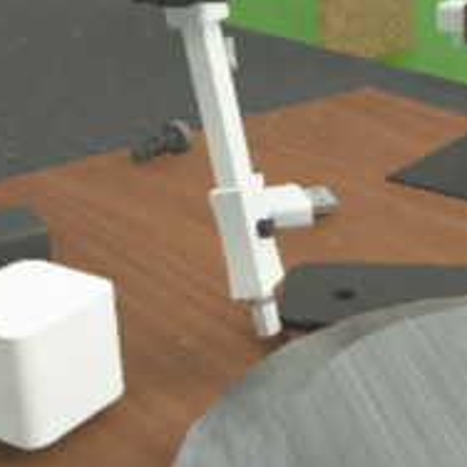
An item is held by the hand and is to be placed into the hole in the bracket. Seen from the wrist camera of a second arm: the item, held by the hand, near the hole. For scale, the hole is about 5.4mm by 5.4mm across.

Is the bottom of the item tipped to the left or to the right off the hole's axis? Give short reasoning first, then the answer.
Bottom at x=268, y=331
50 mm back along its center line: x=217, y=103
If it were straight, that would be at x=258, y=107
The difference has a component of 42.6 px to the left
At about 5.08 px/mm, that's 42.6 / 5.08 = 8.4 mm
Its rear end leans asin(8.4 / 50) = 10° that way, so its bottom points to the right
Answer: right
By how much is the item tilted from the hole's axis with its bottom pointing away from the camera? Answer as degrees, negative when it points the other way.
-9
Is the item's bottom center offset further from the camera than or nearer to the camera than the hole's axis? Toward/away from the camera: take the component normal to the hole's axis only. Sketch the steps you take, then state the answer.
Bottom at x=268, y=331, hole at x=343, y=294
Gap along the axis ≈ 3.6 mm
Pushed straight in, it lands at x=269, y=346
Its miss has a component of 48.8 px nearer to the camera
Scale that way ≈ 2.14 px/mm
Offset = 48.8 / 2.14 = 22.8 mm
Answer: nearer
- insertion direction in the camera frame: [-0.01, 0.93, 0.36]
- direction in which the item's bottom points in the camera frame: [0.17, 0.96, 0.24]
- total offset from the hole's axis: 28.4 mm
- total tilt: 13 degrees
